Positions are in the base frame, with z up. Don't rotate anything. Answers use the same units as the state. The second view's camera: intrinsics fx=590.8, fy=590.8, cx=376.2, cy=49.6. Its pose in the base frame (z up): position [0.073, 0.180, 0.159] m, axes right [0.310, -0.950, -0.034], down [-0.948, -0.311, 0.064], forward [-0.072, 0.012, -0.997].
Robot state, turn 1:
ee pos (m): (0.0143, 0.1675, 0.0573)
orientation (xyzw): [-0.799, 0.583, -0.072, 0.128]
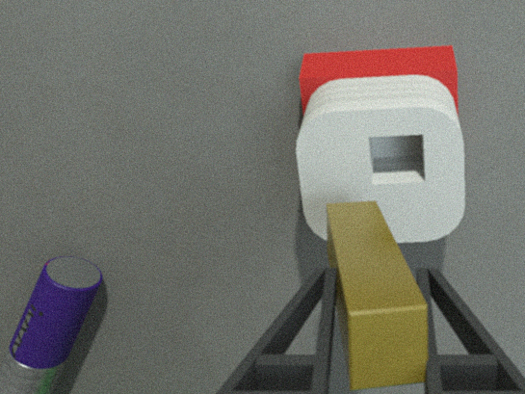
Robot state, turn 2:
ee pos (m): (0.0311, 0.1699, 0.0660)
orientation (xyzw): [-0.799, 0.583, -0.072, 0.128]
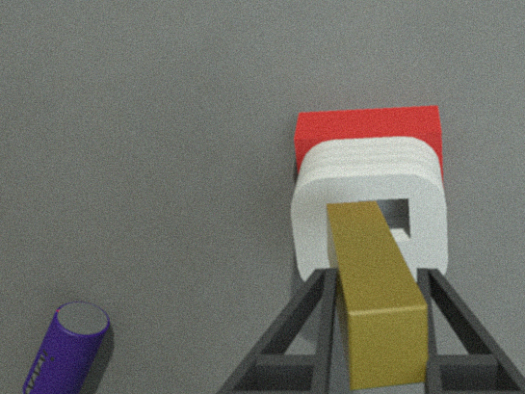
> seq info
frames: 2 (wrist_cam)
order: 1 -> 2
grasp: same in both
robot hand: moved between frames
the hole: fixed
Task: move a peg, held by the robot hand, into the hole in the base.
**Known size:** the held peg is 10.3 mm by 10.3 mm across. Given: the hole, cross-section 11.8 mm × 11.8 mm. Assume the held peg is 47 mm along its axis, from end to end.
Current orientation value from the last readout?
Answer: [-0.799, 0.583, -0.072, 0.128]
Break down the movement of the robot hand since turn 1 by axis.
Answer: (0.0168, 0.0024, 0.0087)
